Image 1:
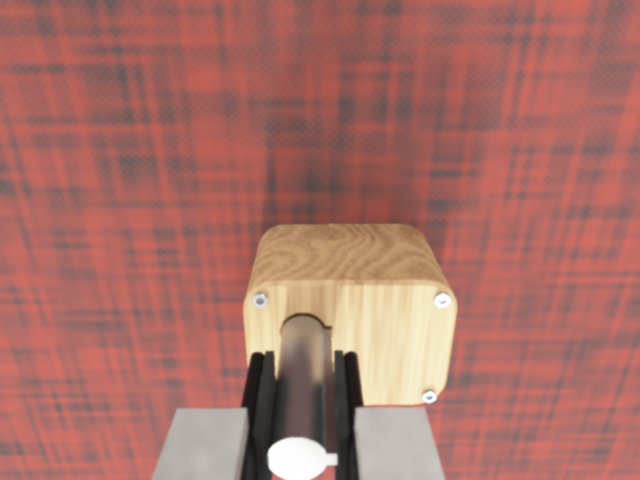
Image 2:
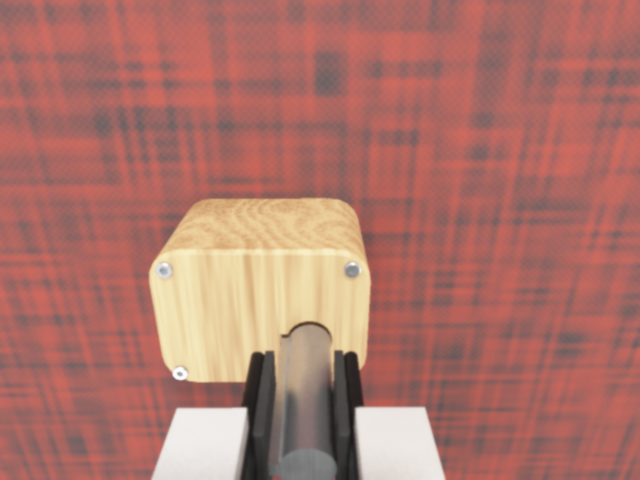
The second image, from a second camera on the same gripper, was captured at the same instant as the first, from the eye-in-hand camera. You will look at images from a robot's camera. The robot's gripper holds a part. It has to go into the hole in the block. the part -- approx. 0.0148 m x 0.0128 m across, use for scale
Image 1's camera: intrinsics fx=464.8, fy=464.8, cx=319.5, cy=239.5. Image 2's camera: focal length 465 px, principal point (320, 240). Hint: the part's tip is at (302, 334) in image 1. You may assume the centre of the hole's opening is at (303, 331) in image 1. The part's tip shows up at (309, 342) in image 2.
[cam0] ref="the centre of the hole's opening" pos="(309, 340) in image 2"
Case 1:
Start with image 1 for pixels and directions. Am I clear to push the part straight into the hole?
Yes. It's lined up and straight, so guide it straight in.
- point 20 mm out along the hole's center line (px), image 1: (301, 378)
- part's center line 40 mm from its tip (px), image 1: (298, 444)
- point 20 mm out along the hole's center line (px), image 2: (308, 387)
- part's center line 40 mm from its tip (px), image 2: (307, 454)
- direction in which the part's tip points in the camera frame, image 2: [-0.01, -0.42, 0.91]
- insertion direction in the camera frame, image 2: [-0.01, -0.42, 0.91]
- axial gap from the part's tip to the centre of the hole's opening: 1.1 mm
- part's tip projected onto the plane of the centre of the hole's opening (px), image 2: (309, 340)
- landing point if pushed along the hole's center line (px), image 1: (303, 331)
